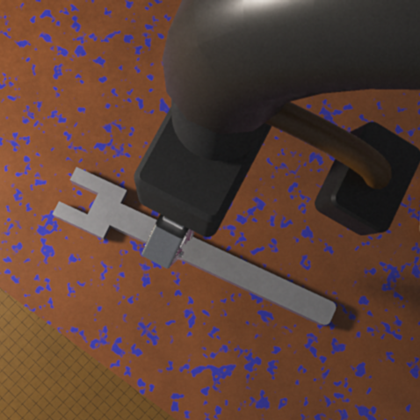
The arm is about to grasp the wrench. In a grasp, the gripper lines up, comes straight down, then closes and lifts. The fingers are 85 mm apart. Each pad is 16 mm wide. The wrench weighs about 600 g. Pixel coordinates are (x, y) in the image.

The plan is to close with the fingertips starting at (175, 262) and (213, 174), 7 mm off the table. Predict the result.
It's held firmly, and lifts cleanly.
